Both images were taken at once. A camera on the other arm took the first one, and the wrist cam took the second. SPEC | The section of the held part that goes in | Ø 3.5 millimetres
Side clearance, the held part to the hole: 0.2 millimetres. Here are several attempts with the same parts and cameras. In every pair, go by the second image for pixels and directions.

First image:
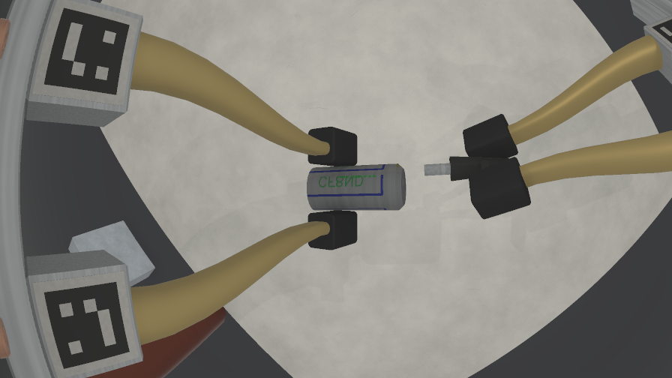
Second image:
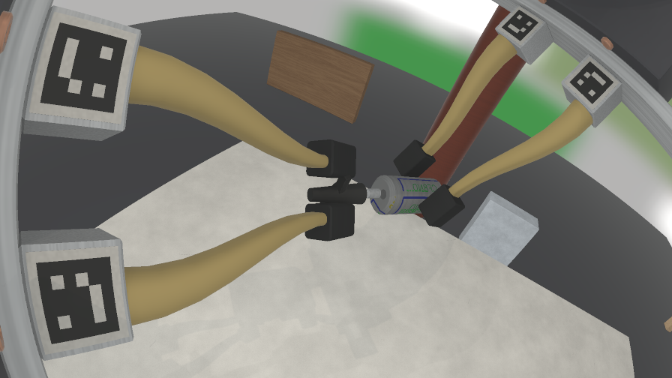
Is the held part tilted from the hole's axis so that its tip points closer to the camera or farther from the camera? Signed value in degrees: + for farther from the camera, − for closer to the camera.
-0.1

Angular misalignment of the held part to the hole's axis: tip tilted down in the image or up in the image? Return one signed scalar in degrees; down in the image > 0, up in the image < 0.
-2.0

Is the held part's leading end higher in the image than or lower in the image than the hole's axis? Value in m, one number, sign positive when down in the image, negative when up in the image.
0.000

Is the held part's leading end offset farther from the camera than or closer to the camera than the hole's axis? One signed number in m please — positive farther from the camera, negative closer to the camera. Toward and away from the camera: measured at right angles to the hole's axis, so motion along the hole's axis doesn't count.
-0.006

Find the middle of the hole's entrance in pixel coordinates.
(383, 194)

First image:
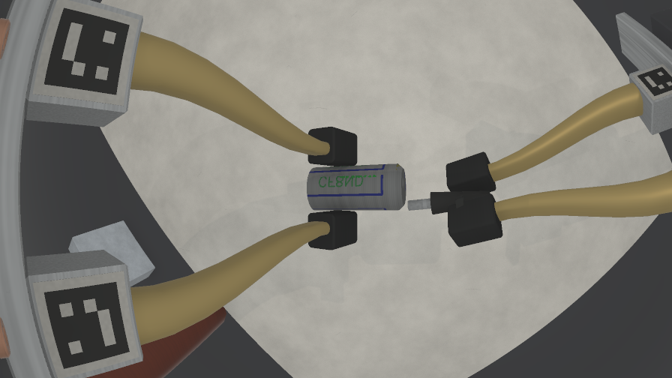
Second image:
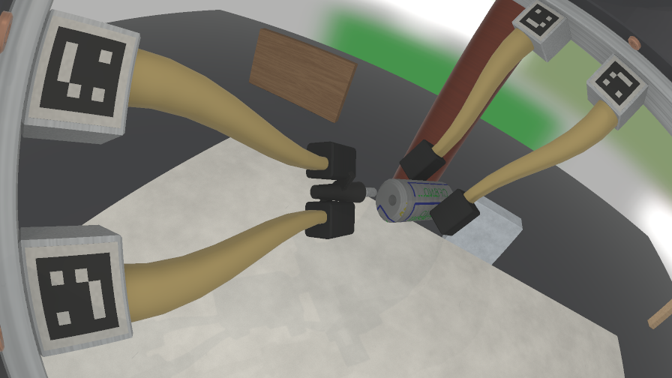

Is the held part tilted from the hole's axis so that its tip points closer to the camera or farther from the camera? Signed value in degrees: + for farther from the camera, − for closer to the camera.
6.6

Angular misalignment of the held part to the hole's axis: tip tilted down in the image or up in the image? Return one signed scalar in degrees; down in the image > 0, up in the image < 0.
-0.6

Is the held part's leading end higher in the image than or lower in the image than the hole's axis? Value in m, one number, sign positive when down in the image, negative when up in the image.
-0.003

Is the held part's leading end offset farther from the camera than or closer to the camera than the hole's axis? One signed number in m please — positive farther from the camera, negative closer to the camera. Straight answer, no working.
0.009

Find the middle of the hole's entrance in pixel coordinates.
(392, 200)

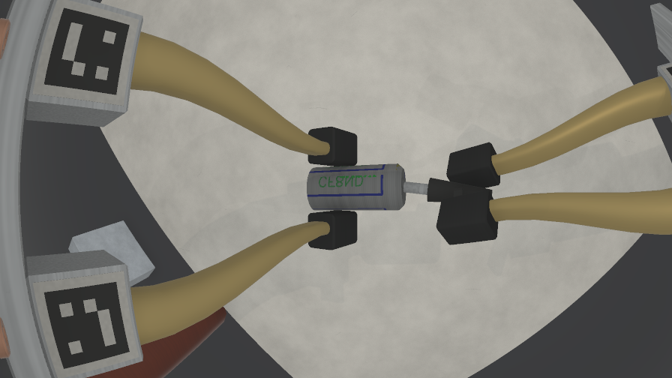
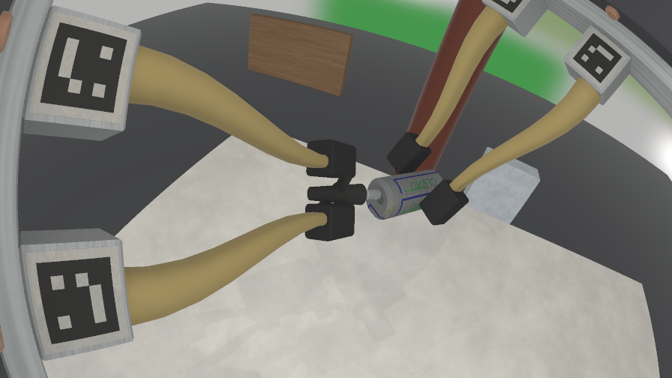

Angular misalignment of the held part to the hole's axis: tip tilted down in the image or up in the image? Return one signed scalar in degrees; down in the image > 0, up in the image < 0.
9.6

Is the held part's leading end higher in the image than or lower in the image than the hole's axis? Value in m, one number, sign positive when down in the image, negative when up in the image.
-0.002

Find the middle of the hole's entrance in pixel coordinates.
(380, 199)

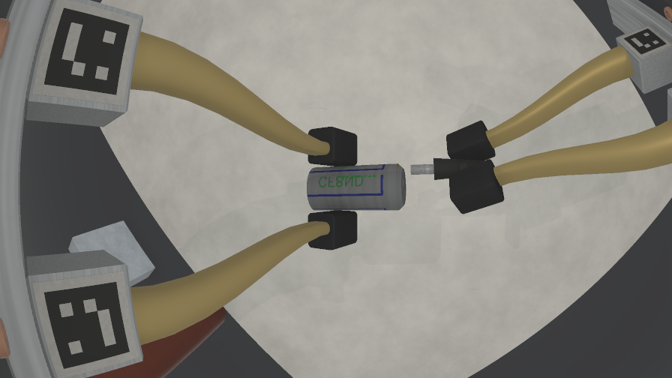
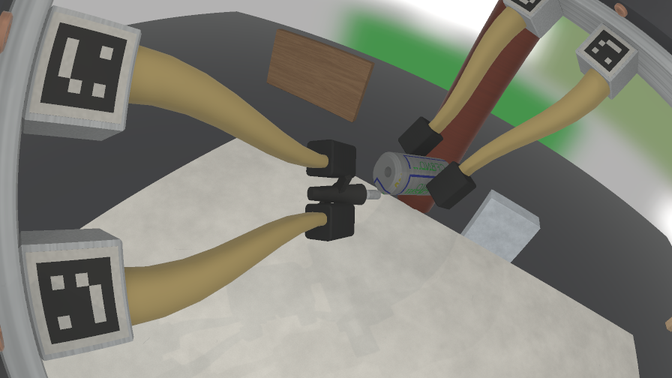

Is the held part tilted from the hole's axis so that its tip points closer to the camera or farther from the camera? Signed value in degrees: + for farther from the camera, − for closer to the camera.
0.0

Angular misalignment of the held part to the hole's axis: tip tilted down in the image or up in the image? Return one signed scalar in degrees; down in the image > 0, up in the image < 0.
0.0

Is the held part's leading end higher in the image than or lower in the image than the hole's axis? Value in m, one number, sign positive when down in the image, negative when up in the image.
0.009

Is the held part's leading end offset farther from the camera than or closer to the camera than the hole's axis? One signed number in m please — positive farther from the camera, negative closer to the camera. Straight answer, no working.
0.003

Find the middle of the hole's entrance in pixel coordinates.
(387, 172)

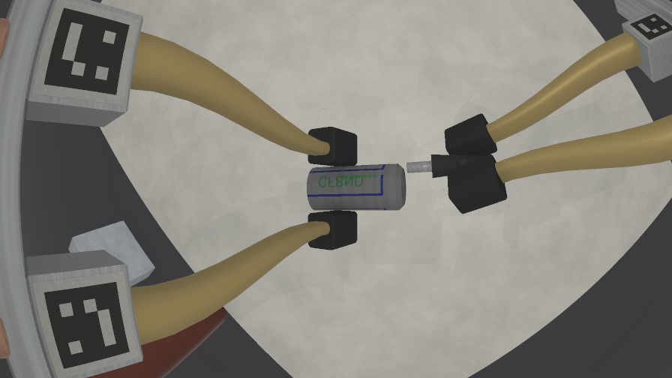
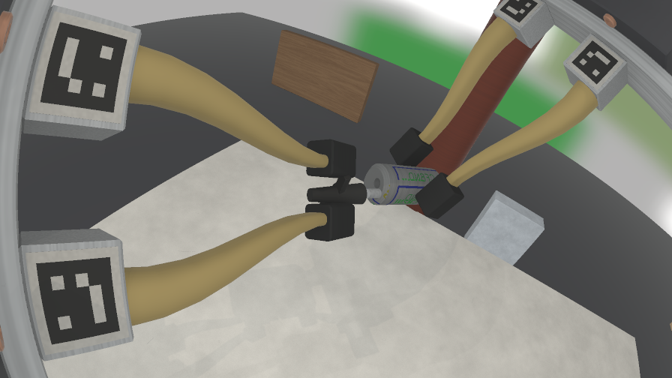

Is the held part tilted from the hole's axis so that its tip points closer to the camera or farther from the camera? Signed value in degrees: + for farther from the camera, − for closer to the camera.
0.1

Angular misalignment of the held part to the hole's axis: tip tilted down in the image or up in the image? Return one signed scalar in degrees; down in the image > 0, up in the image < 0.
-2.1

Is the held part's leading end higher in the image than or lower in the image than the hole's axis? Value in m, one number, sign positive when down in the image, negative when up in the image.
0.004

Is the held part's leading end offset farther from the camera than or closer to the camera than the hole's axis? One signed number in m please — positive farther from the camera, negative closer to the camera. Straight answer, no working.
-0.003

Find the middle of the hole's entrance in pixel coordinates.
(377, 183)

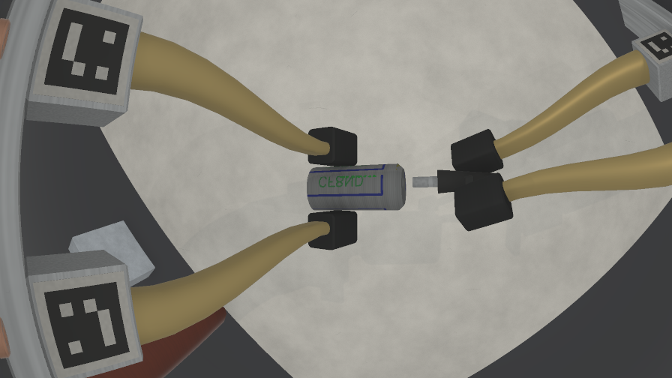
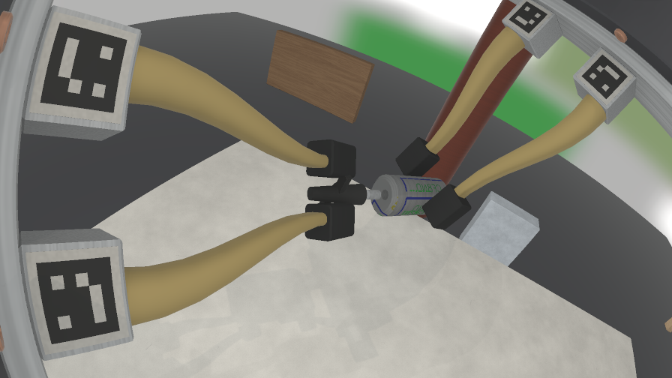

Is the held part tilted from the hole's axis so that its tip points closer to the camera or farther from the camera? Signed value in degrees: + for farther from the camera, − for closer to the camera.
0.0

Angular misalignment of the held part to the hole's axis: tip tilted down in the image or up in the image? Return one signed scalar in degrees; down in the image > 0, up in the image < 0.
0.0

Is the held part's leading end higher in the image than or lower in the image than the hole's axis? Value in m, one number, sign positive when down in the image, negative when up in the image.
0.000

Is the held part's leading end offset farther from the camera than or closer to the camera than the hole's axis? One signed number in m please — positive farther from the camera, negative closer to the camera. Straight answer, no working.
0.000

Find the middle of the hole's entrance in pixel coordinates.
(384, 194)
